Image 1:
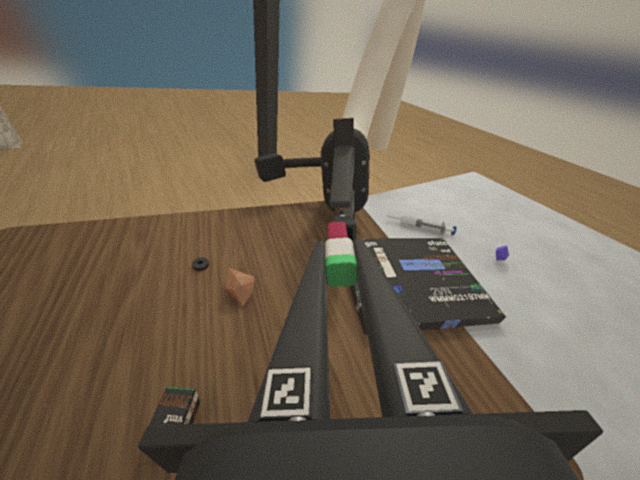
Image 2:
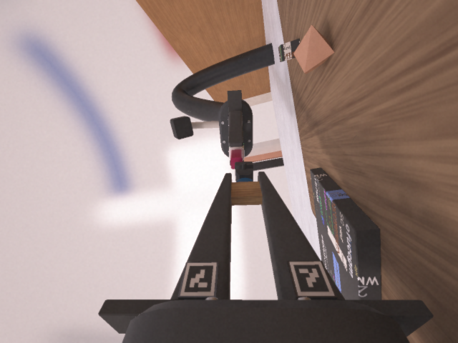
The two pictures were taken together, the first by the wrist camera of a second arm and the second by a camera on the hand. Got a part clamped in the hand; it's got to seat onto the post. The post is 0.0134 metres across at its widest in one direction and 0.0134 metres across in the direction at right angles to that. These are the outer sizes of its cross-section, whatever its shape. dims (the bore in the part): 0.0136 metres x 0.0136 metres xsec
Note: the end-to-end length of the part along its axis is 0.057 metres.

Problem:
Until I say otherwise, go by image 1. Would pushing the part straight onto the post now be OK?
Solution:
No. Shift the part 6 mm to the left and 8 mm toward the viewer. Then guide it straight on.
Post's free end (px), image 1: x=336, y=229
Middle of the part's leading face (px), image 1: x=344, y=235
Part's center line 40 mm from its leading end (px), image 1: x=341, y=212
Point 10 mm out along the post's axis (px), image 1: x=336, y=223
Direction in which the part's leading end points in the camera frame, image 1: [0.00, 0.54, -0.84]
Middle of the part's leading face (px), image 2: x=243, y=169
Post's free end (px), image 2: x=236, y=163
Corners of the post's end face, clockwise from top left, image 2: x=230, y=157, x=242, y=157, x=243, y=168, x=230, y=169
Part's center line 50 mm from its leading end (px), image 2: x=246, y=195
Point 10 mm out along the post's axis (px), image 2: x=236, y=167
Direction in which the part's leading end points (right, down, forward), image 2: [0.03, -0.44, 0.90]
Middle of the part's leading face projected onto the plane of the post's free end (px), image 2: x=243, y=168
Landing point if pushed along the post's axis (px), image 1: x=344, y=237
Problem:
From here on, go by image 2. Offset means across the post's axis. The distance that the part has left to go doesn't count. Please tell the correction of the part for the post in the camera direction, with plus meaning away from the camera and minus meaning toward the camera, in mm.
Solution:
-6 mm
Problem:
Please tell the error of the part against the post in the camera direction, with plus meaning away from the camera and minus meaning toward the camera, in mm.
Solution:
+6 mm
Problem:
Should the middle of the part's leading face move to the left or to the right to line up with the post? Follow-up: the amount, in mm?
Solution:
Left, 7 mm
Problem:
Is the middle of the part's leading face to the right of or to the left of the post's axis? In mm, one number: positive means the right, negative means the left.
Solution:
7
